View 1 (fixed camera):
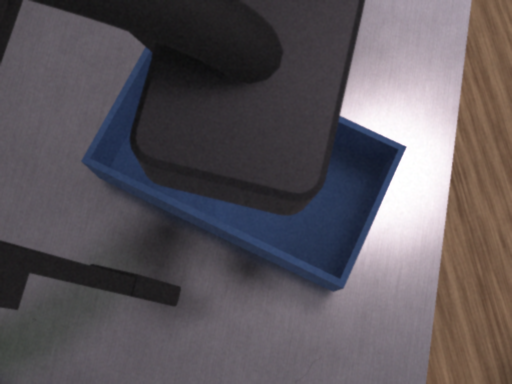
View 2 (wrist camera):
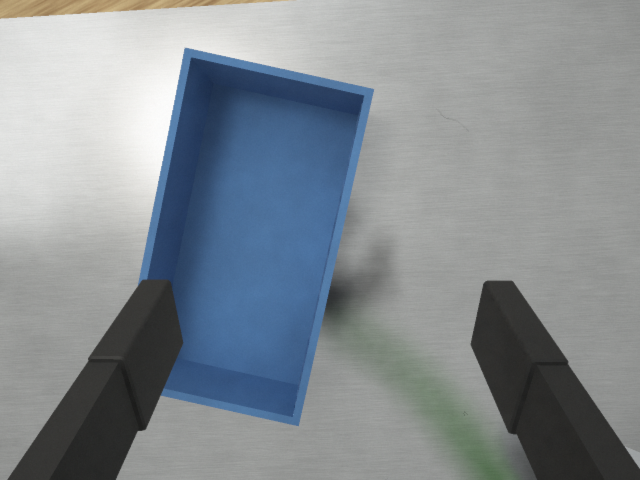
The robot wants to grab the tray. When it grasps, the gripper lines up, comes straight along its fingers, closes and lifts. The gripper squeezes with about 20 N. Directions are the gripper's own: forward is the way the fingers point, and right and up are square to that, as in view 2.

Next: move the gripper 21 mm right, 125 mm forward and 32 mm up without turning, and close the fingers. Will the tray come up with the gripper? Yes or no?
Yes

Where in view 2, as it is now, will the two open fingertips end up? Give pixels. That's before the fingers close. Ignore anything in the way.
(280, 118) and (453, 118)

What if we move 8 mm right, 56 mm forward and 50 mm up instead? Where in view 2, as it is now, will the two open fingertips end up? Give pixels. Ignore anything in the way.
(223, 111) and (472, 110)

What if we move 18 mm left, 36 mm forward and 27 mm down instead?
(172, 310) and (393, 311)

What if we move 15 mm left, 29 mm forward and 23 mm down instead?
(171, 312) and (404, 313)

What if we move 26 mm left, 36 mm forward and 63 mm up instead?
(96, 80) and (389, 79)

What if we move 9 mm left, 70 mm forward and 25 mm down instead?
(212, 263) and (402, 263)

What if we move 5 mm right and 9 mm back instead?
(184, 331) and (502, 333)

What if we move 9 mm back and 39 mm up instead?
(141, 211) and (513, 211)

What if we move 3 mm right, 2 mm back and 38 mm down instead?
(203, 402) and (468, 404)
